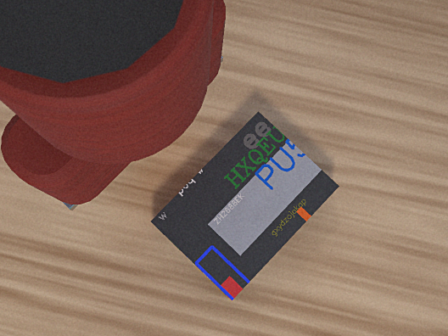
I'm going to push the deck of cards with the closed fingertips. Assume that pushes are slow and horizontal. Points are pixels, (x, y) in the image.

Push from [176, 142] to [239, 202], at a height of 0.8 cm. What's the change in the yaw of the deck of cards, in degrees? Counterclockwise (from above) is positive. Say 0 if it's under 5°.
0
